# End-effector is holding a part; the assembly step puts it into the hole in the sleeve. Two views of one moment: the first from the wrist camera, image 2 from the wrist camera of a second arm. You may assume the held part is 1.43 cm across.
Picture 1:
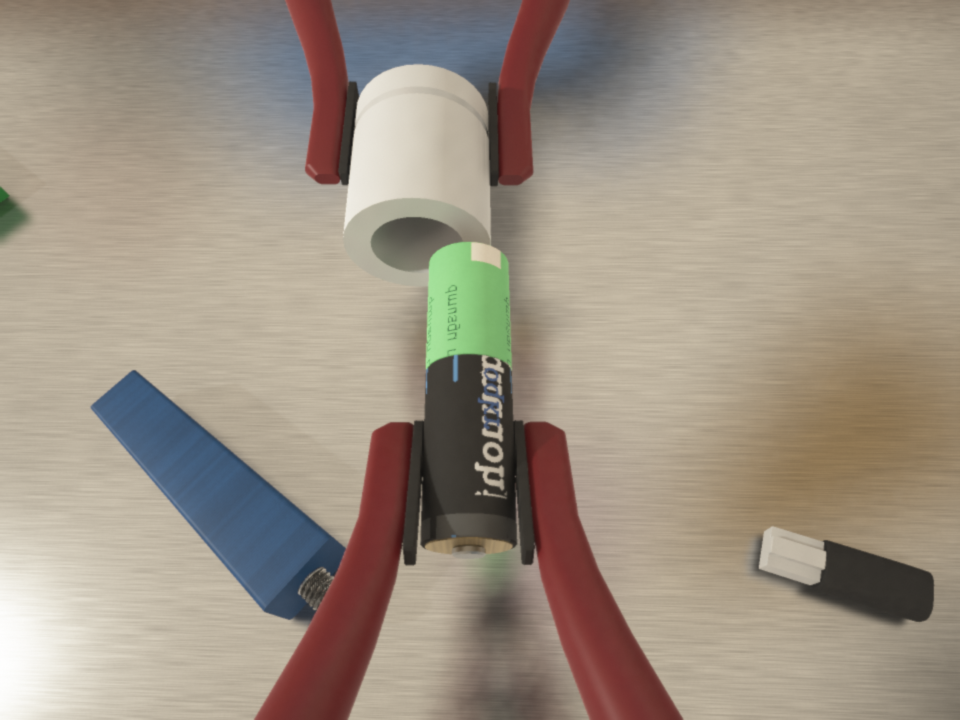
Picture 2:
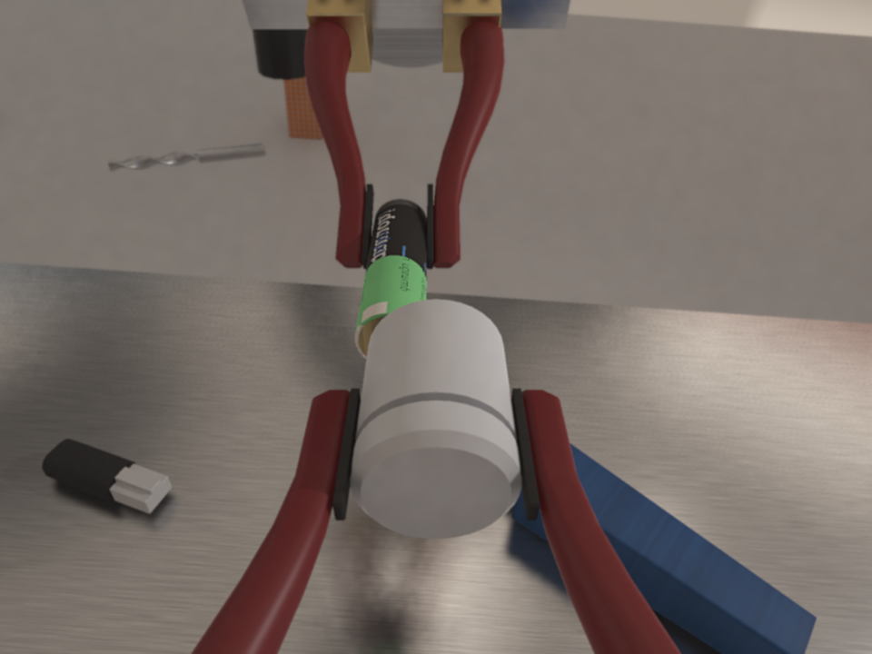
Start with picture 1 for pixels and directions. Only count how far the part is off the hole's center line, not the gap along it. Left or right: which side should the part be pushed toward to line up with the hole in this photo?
left
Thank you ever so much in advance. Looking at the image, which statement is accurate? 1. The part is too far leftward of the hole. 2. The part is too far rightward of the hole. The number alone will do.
2
